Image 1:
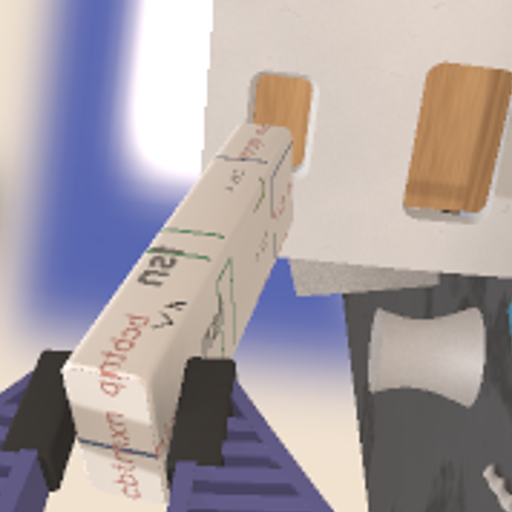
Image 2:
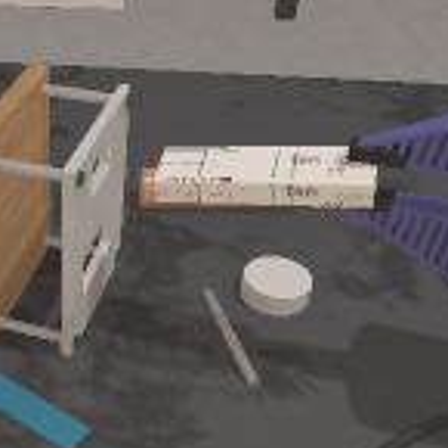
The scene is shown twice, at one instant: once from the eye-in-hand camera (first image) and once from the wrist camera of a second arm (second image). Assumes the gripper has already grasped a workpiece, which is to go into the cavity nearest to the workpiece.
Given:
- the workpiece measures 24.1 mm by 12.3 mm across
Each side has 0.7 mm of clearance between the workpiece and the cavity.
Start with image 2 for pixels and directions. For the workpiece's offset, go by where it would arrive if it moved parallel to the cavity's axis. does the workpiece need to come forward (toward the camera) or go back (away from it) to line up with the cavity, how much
back, 1.3 mm
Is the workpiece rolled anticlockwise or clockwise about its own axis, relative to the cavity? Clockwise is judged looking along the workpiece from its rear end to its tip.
Anticlockwise
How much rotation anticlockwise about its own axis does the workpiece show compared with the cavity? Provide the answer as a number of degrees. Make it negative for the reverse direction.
7
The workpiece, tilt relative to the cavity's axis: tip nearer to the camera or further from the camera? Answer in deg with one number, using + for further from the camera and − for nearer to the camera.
6
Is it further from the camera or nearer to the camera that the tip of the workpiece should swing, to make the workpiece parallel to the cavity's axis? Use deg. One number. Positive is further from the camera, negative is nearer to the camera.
-6
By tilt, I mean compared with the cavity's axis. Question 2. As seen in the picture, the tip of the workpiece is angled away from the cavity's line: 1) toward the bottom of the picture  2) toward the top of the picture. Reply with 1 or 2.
1
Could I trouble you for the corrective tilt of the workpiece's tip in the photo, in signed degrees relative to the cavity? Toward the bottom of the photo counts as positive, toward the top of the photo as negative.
-9°
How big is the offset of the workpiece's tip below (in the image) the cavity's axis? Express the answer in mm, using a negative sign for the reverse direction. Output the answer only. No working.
-1.6
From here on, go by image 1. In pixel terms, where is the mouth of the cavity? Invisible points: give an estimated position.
[280, 127]
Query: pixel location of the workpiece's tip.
[265, 175]
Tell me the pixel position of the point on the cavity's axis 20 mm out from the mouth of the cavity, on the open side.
[275, 163]
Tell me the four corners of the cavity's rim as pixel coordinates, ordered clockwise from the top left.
[257, 75], [314, 82], [302, 176], [248, 170]
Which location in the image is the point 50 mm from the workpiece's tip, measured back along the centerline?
[190, 306]
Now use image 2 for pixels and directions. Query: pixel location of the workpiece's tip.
[160, 174]
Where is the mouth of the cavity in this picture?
[101, 167]
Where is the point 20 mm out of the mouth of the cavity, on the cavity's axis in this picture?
[146, 175]
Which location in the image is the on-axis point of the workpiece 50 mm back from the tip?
[285, 175]
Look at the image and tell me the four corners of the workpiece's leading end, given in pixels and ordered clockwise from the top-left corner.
[165, 146], [168, 168], [156, 202], [152, 180]
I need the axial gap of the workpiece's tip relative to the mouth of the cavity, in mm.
26.1 mm
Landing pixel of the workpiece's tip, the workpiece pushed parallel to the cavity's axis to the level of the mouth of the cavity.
[101, 163]
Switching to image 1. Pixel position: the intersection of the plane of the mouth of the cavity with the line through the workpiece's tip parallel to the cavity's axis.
[271, 127]
